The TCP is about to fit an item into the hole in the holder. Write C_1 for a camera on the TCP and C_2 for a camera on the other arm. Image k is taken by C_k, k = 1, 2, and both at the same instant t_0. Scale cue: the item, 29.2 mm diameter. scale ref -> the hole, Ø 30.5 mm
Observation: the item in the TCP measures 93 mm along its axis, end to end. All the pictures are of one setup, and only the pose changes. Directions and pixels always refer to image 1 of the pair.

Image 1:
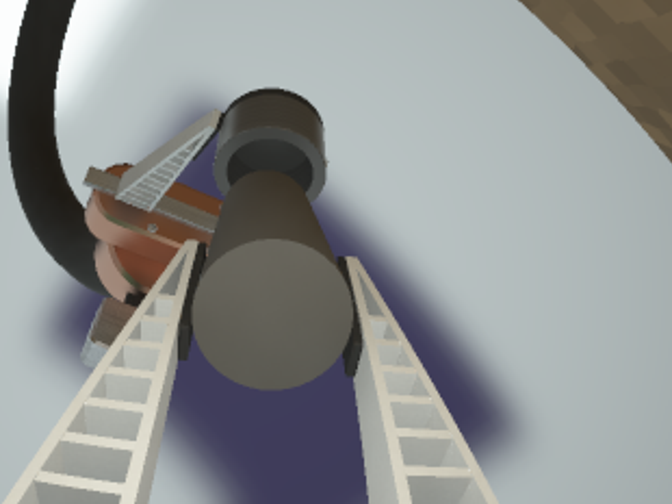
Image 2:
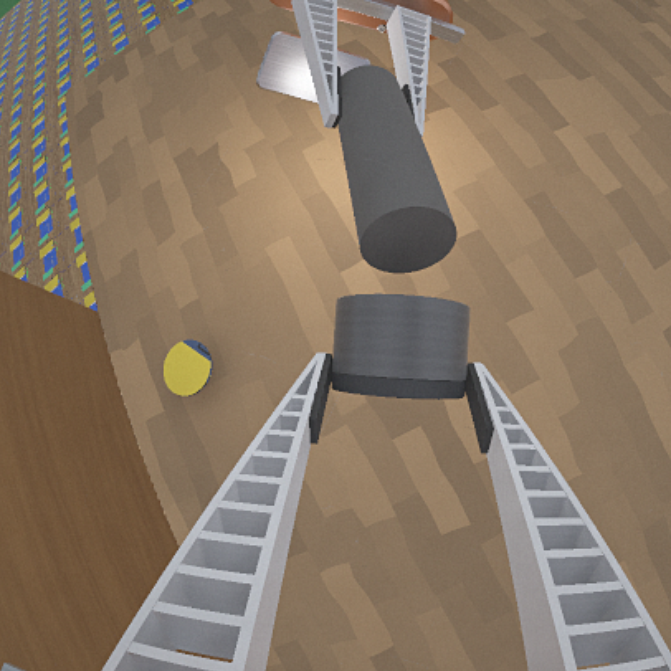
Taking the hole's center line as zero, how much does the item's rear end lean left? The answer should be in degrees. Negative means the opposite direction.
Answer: -1
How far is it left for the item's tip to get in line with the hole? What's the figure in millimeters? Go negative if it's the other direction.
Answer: -1
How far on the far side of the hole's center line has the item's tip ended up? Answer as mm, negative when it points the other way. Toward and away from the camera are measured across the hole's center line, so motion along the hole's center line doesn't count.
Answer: 2
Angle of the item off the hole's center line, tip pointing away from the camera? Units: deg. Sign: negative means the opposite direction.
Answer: 31
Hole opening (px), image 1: [269, 174]
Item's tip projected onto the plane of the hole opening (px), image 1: [268, 179]
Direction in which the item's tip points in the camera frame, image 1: [0.07, -0.32, 0.95]
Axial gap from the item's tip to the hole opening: 18 mm

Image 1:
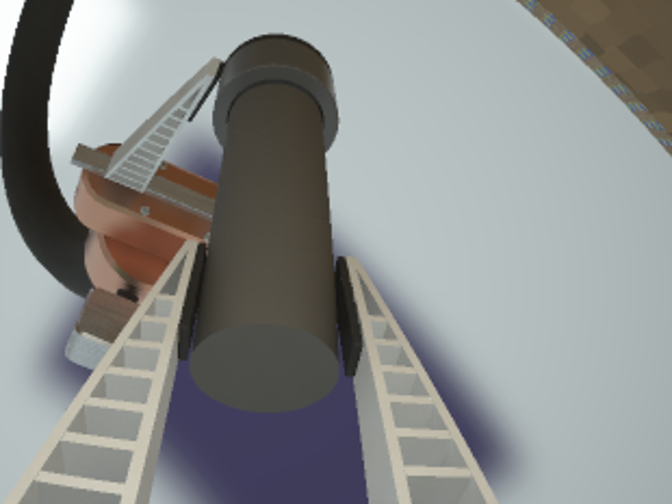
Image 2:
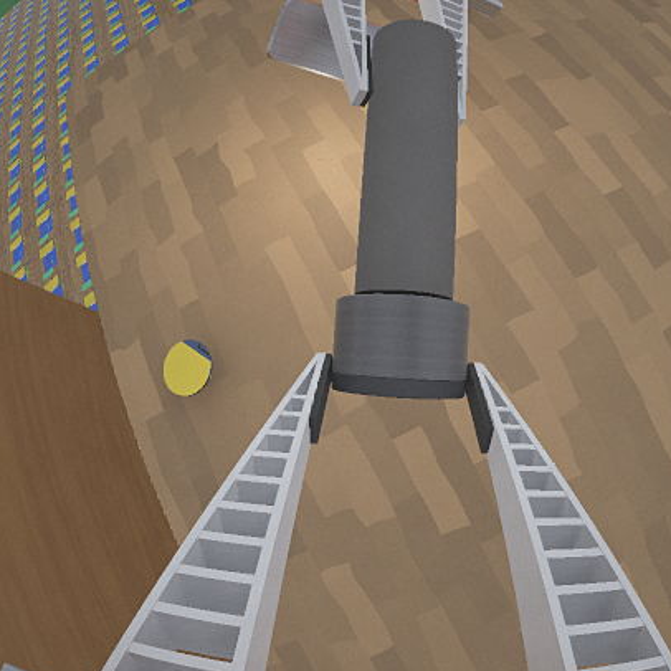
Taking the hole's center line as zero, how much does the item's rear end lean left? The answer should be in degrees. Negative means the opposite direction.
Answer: 0
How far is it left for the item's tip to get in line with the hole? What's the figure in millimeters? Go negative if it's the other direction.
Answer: 0
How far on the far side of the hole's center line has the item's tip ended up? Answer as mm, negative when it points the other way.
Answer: 0
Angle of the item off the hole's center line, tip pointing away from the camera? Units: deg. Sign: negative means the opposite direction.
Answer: 0
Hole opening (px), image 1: [275, 122]
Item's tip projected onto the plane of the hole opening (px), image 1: [275, 122]
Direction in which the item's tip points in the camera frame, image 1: [0.10, -0.71, 0.69]
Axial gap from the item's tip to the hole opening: 2 mm
